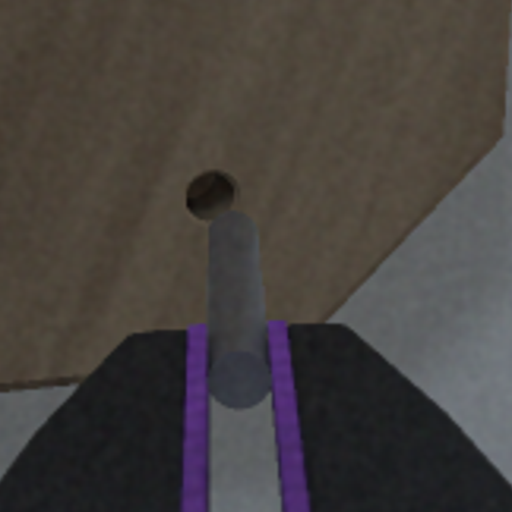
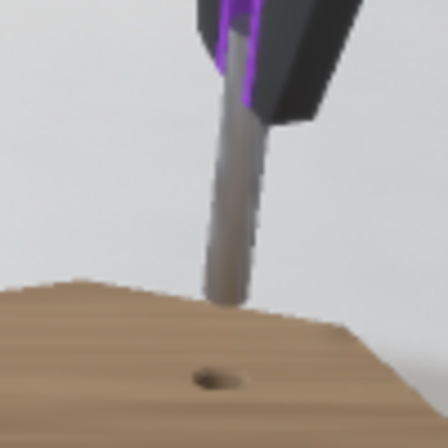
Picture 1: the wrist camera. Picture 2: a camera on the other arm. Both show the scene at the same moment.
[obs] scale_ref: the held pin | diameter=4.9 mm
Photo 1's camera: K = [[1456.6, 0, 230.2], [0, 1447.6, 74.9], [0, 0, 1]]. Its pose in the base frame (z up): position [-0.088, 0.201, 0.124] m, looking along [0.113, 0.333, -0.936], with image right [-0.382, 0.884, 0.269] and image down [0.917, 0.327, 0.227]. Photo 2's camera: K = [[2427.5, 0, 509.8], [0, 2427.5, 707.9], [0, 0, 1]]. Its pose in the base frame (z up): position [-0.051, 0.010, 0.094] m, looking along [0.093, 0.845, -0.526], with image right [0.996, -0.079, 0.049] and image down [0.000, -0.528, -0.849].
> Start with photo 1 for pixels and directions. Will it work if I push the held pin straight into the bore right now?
No. Swing the held pin's rear end 15° right, pivoting on its tip. Then guide it straight in.
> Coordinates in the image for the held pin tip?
[233, 234]
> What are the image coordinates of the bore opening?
[211, 198]
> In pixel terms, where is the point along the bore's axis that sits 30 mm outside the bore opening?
[302, 306]
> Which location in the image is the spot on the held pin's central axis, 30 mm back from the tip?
[239, 369]
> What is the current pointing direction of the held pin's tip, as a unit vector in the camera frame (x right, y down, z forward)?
[-0.01, -0.24, 0.97]
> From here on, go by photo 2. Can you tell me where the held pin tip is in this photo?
[225, 293]
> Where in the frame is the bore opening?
[220, 378]
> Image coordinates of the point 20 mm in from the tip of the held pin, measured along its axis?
[243, 131]
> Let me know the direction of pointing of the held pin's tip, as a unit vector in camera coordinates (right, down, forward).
[-0.17, 0.70, 0.69]
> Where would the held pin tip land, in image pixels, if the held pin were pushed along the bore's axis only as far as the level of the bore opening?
[226, 379]
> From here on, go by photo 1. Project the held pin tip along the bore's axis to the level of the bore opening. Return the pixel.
[207, 203]
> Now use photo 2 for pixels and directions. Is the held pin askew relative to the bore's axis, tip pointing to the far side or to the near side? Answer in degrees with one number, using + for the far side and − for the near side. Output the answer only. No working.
14
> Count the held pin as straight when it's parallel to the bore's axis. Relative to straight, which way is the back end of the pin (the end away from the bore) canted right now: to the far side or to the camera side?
Camera side
